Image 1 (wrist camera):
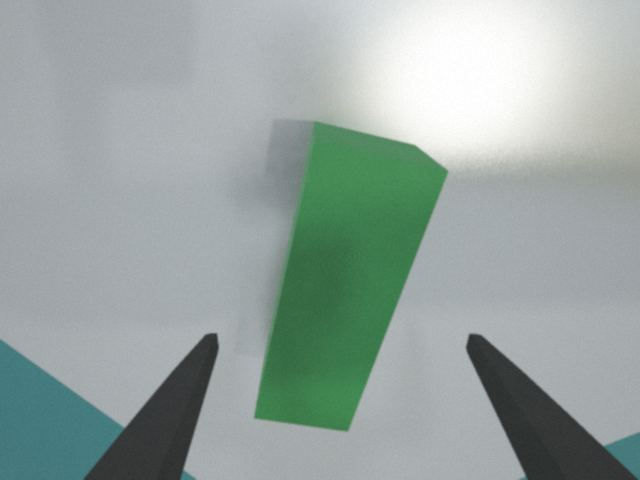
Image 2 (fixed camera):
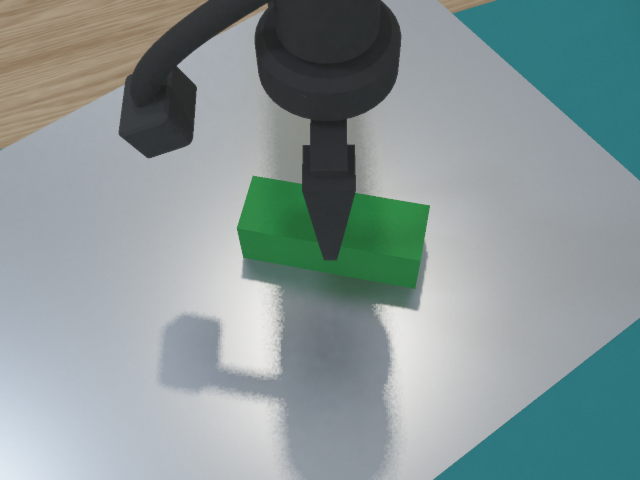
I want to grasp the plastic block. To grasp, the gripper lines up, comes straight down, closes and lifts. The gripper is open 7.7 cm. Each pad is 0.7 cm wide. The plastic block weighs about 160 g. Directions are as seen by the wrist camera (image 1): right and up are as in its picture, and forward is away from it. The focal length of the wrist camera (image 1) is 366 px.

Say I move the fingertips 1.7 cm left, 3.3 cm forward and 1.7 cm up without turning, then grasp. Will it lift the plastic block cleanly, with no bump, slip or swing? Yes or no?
Yes

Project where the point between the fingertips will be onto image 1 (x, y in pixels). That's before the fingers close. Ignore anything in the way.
(295, 273)

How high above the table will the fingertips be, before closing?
1.6 cm
